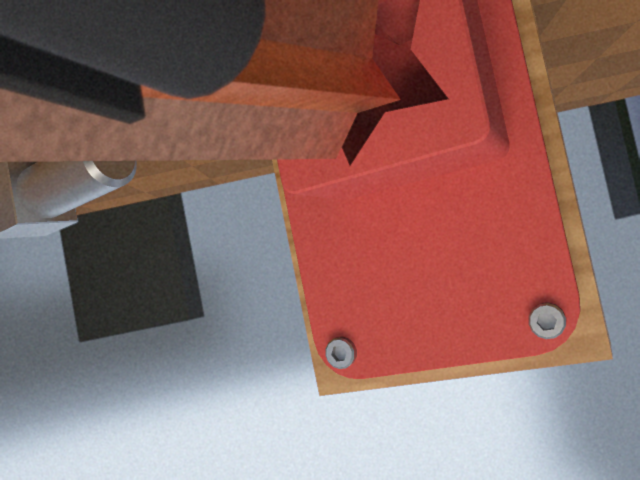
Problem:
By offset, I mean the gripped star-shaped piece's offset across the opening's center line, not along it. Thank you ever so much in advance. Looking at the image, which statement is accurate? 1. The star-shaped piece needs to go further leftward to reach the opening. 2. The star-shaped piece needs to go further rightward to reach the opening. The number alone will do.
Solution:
2
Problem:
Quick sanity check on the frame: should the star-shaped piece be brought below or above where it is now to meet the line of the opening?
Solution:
Above
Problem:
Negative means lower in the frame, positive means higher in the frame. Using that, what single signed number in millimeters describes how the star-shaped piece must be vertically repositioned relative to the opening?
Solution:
+2.0 mm
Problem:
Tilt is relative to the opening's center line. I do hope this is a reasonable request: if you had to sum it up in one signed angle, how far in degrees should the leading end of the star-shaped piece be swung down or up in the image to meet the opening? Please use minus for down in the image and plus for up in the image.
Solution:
-5.2°
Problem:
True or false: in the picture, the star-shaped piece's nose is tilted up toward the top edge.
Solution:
True
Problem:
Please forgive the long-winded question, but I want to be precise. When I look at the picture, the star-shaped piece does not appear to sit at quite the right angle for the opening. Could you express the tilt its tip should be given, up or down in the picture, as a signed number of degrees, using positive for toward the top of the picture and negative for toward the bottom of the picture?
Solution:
-5.2°
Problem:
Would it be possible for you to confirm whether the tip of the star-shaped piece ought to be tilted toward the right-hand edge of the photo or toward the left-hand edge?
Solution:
It ought to be tilted toward the left-hand edge.
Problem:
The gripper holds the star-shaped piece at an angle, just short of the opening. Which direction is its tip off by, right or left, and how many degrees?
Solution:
Right, 19.4 degrees
